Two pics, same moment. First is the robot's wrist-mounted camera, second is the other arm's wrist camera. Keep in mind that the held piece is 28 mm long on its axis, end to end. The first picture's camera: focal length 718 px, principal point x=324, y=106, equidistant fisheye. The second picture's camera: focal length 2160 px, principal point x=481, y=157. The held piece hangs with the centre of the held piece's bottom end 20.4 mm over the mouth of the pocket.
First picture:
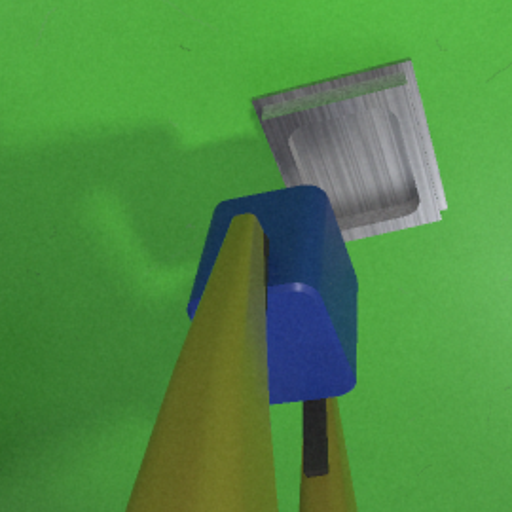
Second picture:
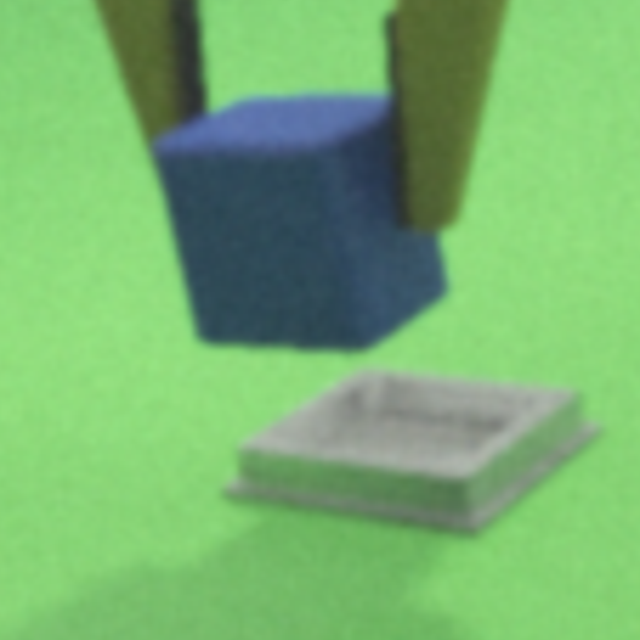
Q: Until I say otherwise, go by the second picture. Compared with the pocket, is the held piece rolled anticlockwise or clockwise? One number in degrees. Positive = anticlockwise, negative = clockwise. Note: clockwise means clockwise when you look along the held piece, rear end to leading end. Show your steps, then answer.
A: Across its leading end, its midline runs from x=241, y=315 to x=411, y=323
Matched to the pocket, that would run from x=241, y=315 to x=411, y=323
So it's rolled about 0°
Answer: 0
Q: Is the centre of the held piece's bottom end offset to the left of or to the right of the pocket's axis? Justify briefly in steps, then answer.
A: Leading end at x=324, y=319, pocket at x=409, y=418
Gap along the axis ≈ 20.4 mm
Pushed straight in, it lands at x=345, y=459
Its miss has a component of 69.6 px to the left
Scale that way ≈ 7.25 px/mm
Offset = 69.6 / 7.25 = 9.6 mm
Answer: left
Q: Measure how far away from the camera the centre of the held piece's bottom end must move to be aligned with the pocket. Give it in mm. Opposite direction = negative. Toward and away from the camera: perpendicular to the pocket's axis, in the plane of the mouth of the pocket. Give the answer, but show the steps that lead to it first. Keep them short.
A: The second picture: leading end at x=324, y=319, pocket at x=409, y=418
The first picture: leading end at x=287, y=247, pocket at x=356, y=173
Let g be the gap along the axis, d the offset away from the second picture's camera, and s the offset to the right in the second picture
s ≈ -9.6 mm
In the second picture it looks 14.6 mm out along the axis: 0.93 g + 0.37 d + 0.01 s = 14.6
In the first picture it looks 14.0 mm out along the axis: 0.6 g - 0.6 d + 0.53 s = 14.0
Solving: g = 20.4 mm, d = -11.5 mm
Answer: 11.5
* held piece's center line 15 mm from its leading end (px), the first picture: x=280, y=299
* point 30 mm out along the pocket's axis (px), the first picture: x=363, y=267
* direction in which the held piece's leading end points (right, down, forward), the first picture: [0.05, -0.49, 0.87]
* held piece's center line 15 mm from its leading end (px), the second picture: x=301, y=214
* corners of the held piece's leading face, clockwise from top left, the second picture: x=193, y=346, x=287, y=286, x=454, y=292, x=365, y=356
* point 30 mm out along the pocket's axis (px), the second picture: x=381, y=217
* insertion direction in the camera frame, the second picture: [0.12, 0.96, 0.26]
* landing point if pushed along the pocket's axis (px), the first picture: x=291, y=186
